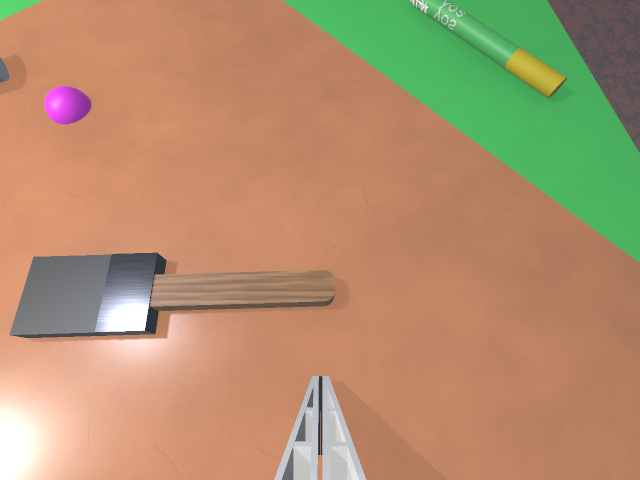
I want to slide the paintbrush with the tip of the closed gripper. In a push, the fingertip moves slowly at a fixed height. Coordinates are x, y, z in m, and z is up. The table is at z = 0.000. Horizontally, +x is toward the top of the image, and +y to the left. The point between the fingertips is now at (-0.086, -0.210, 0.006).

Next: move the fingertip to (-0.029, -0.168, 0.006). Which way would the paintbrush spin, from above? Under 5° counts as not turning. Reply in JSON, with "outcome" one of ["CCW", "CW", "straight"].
{"outcome": "CCW"}

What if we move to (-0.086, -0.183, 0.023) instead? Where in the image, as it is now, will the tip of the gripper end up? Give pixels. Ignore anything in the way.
(262, 392)

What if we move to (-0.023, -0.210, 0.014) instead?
(320, 269)

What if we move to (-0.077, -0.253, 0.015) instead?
(406, 373)

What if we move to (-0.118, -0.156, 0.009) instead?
(202, 467)

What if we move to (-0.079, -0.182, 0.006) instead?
(265, 377)
